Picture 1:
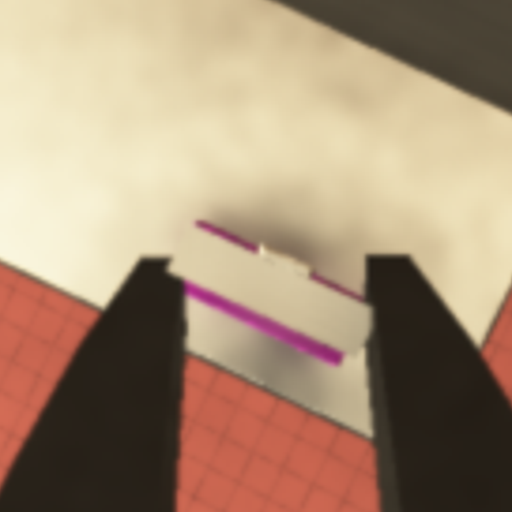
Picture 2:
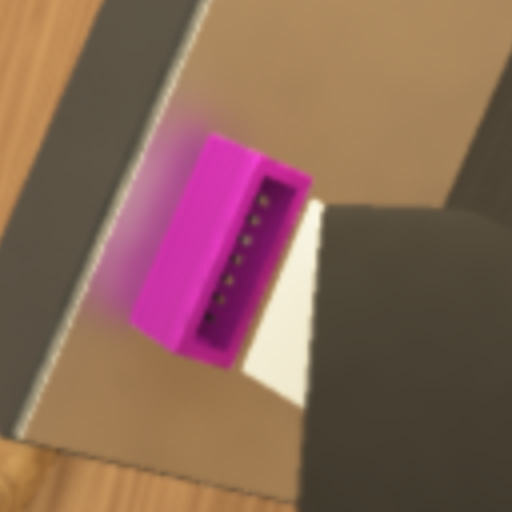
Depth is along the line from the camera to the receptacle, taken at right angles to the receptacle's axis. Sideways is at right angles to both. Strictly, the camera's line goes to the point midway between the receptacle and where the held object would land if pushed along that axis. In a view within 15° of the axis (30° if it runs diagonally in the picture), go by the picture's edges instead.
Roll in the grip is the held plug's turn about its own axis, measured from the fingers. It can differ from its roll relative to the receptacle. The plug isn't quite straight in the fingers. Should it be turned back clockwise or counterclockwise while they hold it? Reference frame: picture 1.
It should be turned back counterclockwise, 26 degrees.

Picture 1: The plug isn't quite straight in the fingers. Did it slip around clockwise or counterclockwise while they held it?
It slipped around clockwise, 26 degrees.

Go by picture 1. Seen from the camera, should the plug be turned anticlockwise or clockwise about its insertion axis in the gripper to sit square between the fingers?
Anticlockwise

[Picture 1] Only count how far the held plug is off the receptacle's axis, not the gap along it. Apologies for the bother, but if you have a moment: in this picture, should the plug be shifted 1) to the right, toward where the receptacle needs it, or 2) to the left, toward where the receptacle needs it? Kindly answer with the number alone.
2

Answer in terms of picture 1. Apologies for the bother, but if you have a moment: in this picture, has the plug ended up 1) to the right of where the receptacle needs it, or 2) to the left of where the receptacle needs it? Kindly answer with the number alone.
1

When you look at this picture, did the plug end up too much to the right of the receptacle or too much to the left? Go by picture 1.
right

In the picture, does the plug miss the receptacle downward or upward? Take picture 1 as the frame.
It misses upward in the picture.

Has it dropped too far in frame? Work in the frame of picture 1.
No

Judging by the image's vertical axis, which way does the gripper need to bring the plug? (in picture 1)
Down
